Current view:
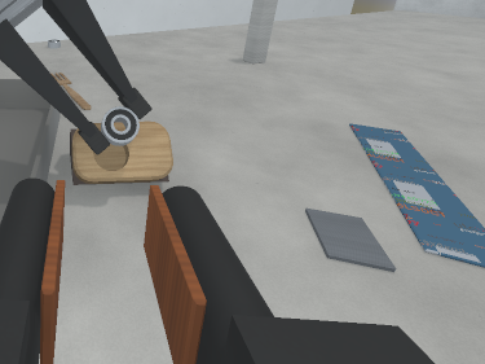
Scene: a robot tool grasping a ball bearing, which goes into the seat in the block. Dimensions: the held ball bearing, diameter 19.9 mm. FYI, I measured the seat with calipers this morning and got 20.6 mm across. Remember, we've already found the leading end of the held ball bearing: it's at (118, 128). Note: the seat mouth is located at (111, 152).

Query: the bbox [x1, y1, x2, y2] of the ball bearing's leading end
[100, 111, 136, 145]
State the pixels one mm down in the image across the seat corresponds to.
1.8
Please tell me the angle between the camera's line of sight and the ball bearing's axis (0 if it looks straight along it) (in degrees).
15°
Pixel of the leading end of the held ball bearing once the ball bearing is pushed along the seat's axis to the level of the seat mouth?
(115, 132)
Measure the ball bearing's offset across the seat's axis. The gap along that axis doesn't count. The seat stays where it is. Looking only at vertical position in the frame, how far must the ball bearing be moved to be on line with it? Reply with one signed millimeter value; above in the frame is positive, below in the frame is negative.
-12.1 mm
